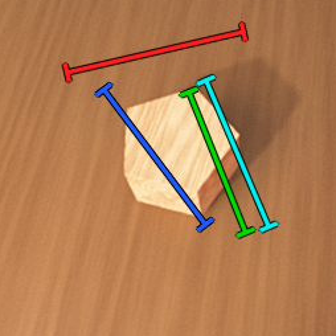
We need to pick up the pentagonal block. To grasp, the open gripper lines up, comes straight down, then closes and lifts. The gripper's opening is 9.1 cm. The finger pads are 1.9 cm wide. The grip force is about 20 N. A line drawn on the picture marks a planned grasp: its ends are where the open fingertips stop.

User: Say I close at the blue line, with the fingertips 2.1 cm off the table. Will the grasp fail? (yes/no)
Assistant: no
